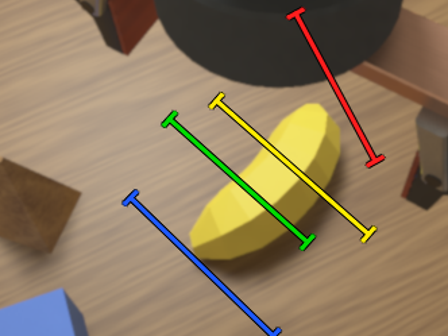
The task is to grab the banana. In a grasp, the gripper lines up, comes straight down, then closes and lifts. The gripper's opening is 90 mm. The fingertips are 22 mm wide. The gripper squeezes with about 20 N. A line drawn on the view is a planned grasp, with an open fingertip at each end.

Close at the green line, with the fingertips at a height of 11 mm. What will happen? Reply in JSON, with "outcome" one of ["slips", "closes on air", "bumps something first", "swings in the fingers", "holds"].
{"outcome": "holds"}
